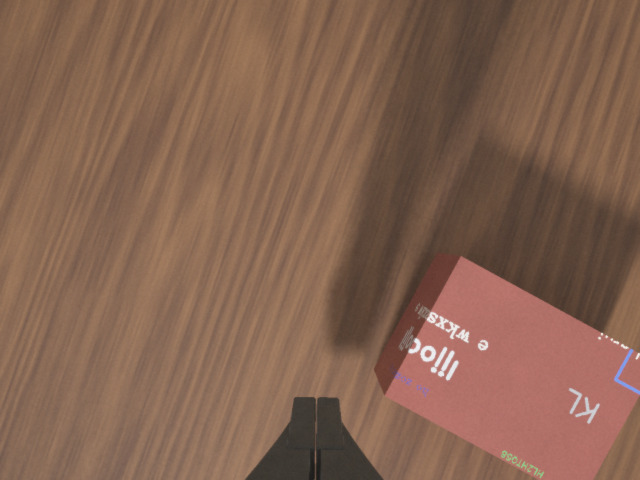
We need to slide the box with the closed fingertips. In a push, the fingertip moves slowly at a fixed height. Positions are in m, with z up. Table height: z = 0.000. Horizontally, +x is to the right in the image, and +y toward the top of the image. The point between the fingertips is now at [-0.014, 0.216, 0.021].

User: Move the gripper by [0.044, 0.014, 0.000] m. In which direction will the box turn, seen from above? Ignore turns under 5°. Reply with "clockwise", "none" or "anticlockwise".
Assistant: clockwise

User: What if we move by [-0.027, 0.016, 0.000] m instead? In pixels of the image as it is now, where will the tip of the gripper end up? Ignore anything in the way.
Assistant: [221, 373]

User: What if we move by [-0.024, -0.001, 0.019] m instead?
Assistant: [220, 460]

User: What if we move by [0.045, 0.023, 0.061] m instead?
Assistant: [566, 420]

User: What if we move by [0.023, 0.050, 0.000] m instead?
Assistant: [395, 256]

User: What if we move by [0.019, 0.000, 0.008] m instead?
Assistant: [384, 439]
